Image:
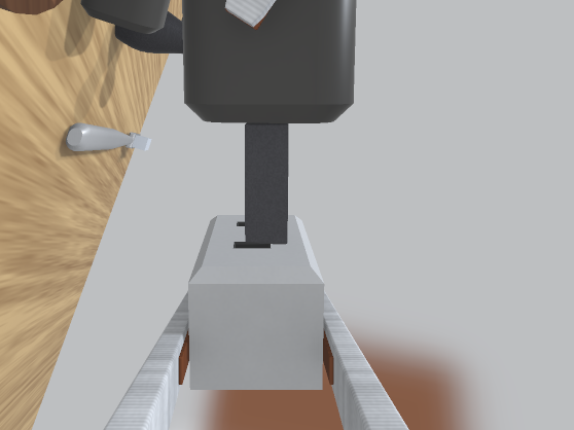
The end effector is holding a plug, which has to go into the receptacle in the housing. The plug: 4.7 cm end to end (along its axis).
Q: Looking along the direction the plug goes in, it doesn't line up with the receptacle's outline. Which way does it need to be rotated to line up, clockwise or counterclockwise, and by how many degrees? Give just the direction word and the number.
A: counterclockwise 5

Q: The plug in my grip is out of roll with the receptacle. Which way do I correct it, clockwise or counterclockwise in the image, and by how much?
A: Counterclockwise, by 5°.

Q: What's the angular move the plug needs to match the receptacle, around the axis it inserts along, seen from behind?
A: 5 degrees counterclockwise

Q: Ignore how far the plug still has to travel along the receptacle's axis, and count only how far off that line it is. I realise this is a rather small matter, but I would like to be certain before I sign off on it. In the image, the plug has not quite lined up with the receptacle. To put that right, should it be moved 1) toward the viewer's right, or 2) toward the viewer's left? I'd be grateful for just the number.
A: 2

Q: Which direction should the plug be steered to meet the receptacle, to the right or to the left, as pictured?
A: It should be steered to the left.

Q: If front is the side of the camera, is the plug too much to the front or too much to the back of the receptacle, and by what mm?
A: Too much to the front, 24.7 mm.

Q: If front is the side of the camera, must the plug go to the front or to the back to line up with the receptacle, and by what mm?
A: To the back, 24.7 mm.

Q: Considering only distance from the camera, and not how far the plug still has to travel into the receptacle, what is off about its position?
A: It is too close to the camera
